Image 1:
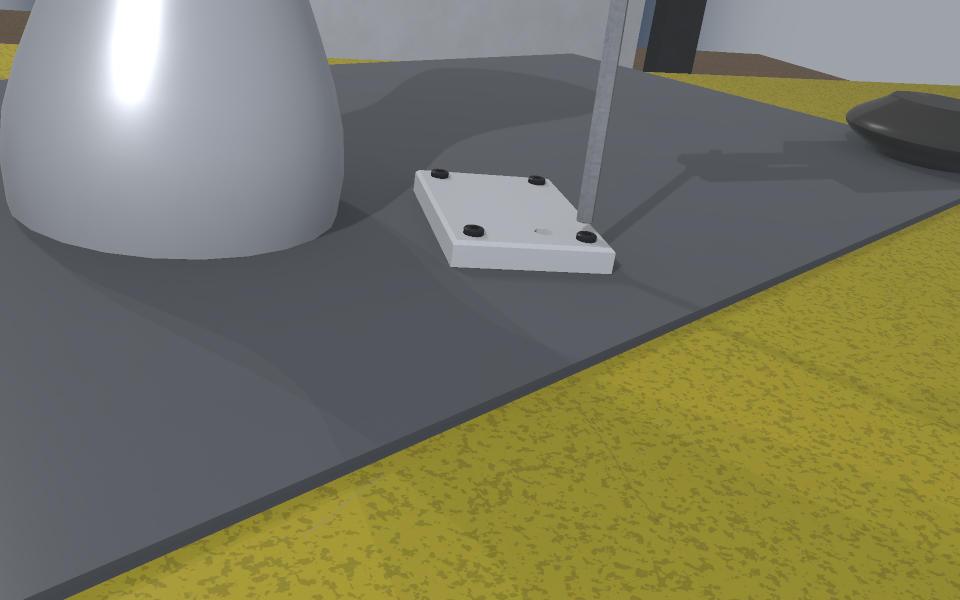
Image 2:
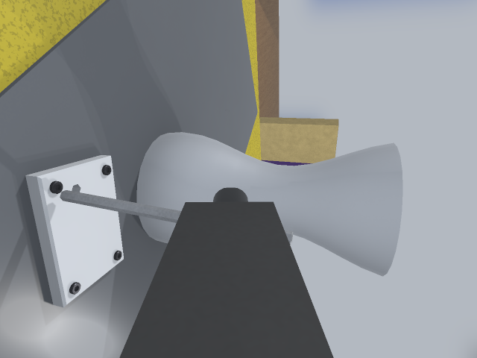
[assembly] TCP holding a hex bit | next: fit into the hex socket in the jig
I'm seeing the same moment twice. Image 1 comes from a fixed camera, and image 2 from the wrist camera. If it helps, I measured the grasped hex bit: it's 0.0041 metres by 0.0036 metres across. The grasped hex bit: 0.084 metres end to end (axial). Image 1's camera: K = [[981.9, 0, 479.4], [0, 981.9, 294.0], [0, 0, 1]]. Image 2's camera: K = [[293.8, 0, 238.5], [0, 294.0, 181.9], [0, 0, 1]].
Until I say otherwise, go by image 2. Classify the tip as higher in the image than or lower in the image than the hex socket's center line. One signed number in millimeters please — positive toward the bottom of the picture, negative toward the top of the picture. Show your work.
Tip at (63, 195), hex socket at (76, 189)
Gap along the axis ≈ 3.4 mm
Pushed straight in, it lands at (56, 194)
Its miss has a component of 7.0 px toward the bottom of the picture
Scale that way ≈ 2.6 px/mm
Offset = 7.0 / 2.6 = 2.7 mm
Answer: 2.7
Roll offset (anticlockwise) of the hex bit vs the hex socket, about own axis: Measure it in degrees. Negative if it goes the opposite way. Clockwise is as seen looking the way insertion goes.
0
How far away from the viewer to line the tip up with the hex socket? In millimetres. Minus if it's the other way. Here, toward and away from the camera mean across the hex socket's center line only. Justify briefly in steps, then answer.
Image 2: tip at (63, 195), hex socket at (76, 189)
Image 1: tip at (584, 221), hex socket at (543, 231)
Let g be the gap along the axis, d the offset away from image 2's camera, and s the offset downward in image 2
s ≈ 2.7 mm
In image 2 it looks -3.7 mm out along the axis: 0.71 g + 0.7 d - 0.01 s = -3.7
In image 1 it looks 8.9 mm across the axis (right is positive): -1.0 d + 0.09 s = 8.9
Solving: g = 3.4 mm, d = -8.7 mm
Answer: 8.7
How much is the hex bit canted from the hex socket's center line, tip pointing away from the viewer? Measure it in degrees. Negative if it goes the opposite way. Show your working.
Tip at (63, 195)
50 mm back along its center line: (187, 218)
If it were straight, that would be at (187, 210)
The difference has a component of 1.6 px away from the viewer
At about 1.32 px/mm, that's 1.6 / 1.32 = 1.2 mm
Its back end leans asin(1.2 / 50) = 1° that way, so its tip points toward the viewer
Answer: -1
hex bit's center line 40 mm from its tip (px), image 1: (612, 44)
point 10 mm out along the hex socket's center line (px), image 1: (550, 190)
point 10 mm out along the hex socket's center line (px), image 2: (96, 192)
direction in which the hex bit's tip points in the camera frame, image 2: [-0.96, -0.14, 0.25]
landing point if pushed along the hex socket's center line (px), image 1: (582, 235)
